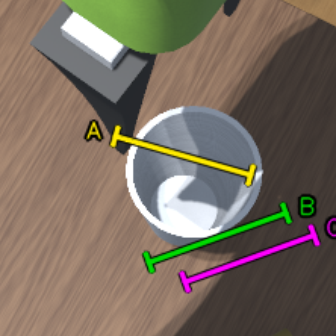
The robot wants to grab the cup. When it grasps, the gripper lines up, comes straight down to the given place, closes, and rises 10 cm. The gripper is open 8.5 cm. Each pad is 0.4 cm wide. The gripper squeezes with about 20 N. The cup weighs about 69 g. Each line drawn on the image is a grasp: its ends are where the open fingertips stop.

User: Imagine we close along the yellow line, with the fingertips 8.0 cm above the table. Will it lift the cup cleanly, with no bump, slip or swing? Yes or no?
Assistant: No
